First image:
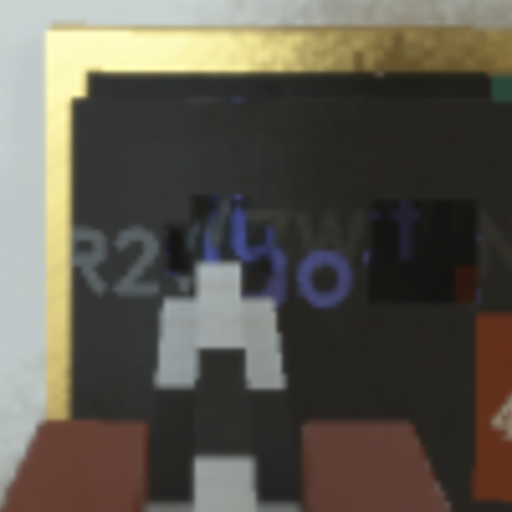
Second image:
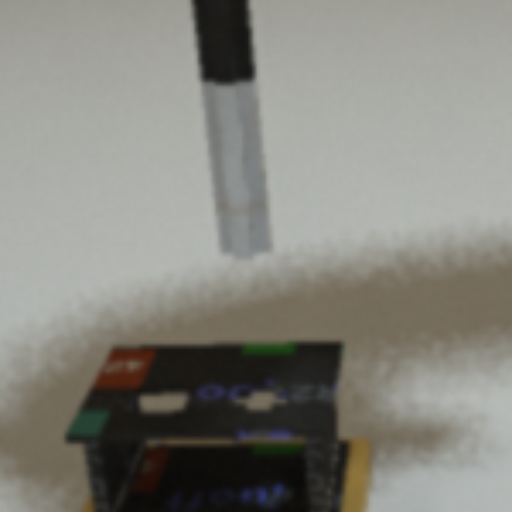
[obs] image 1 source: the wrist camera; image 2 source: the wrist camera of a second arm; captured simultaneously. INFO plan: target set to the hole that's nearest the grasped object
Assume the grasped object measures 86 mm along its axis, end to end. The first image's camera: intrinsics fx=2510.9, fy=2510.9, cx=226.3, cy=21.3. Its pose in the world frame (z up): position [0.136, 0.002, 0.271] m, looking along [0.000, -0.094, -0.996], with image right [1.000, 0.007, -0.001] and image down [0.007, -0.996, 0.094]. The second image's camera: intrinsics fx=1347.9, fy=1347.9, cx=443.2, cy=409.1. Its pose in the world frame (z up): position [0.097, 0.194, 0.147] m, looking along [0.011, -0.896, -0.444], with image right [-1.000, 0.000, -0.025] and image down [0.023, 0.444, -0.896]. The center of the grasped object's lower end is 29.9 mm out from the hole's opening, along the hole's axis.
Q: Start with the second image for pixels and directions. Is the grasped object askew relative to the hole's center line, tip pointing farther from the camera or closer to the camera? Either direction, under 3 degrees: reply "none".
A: none
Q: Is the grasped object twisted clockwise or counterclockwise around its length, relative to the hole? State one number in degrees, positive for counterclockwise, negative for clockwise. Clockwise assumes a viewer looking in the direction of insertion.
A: 0
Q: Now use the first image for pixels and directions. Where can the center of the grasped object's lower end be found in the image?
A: (218, 318)
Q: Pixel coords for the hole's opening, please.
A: (219, 253)
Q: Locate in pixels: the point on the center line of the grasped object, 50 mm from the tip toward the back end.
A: (221, 483)
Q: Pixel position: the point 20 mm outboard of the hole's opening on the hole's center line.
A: (218, 295)
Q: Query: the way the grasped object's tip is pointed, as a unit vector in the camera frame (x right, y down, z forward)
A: [-0.01, -0.09, 1.00]
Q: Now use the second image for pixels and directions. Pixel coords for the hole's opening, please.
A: (260, 396)
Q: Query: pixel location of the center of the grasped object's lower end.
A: (246, 250)
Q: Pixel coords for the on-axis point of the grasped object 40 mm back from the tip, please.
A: (223, 29)
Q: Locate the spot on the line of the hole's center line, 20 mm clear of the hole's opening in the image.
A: (251, 300)
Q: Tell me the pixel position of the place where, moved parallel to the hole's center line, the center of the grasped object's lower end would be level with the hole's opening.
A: (260, 396)
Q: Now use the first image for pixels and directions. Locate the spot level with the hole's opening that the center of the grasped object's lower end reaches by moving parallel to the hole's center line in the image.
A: (219, 252)
